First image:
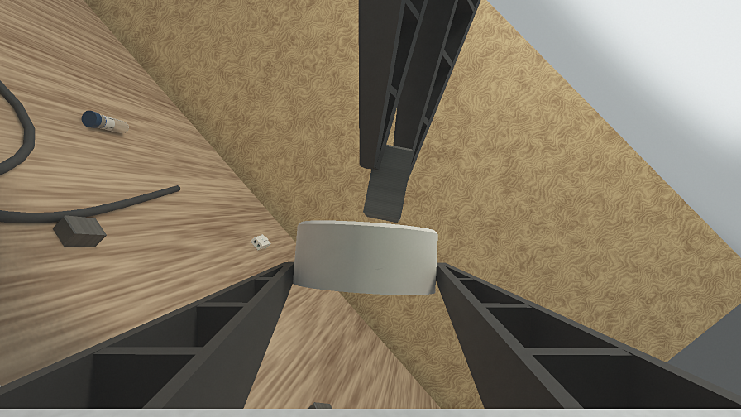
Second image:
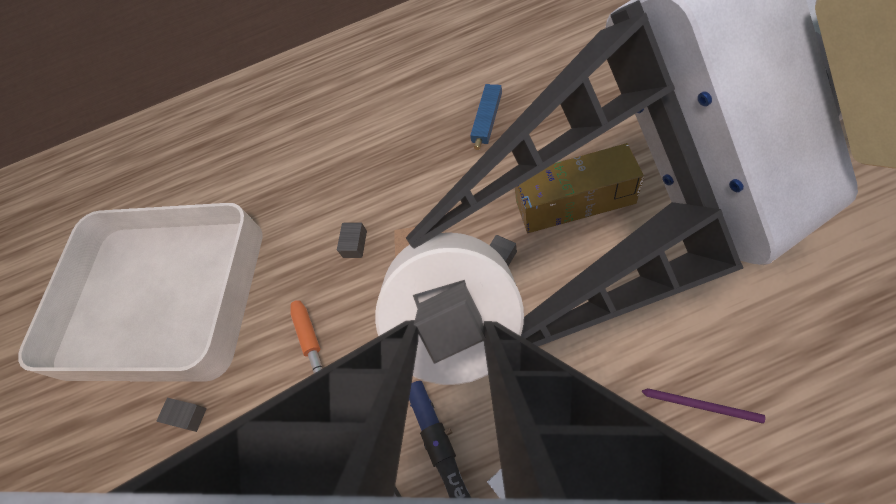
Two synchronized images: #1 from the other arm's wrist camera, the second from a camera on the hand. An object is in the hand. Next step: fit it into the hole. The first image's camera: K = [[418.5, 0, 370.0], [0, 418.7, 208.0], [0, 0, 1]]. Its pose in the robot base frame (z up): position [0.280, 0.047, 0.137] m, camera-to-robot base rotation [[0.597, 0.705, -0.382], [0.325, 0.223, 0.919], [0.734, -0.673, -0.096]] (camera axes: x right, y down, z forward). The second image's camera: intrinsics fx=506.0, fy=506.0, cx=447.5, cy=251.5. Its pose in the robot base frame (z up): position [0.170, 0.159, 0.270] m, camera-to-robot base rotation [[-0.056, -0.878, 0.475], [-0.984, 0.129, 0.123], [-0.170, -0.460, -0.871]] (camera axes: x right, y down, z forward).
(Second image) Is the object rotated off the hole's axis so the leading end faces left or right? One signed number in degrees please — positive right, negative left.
1

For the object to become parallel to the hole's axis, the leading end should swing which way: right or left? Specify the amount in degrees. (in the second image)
1° left

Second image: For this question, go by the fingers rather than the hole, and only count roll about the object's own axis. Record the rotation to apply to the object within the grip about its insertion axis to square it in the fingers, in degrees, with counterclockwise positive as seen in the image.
-27°

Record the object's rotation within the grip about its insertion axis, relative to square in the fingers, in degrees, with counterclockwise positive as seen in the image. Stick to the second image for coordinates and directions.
+27°

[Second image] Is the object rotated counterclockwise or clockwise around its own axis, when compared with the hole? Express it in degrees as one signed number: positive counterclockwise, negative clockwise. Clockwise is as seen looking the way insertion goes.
9

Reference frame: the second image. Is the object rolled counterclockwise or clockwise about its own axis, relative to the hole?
counterclockwise

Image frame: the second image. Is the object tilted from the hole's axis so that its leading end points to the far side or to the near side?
far side

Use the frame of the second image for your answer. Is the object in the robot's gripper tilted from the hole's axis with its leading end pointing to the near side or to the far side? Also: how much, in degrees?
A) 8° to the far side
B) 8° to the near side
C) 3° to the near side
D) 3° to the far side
A

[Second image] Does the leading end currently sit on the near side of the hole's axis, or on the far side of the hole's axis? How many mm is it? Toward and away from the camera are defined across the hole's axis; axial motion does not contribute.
0 mm
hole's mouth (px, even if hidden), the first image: (382, 228)
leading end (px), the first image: (381, 218)
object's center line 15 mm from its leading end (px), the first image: (390, 176)
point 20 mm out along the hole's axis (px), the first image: (385, 171)
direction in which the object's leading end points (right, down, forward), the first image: [-0.19, 0.98, -0.07]
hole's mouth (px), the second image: (445, 306)
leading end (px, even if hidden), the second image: (450, 309)
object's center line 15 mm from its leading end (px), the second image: (450, 323)
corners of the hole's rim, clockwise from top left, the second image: (412, 294), (464, 279), (477, 318), (426, 333)
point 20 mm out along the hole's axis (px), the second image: (445, 334)
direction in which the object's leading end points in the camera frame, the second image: [0.01, -0.15, 0.99]
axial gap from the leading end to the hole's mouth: 3 mm
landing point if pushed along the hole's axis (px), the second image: (450, 305)
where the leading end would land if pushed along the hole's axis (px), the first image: (381, 227)
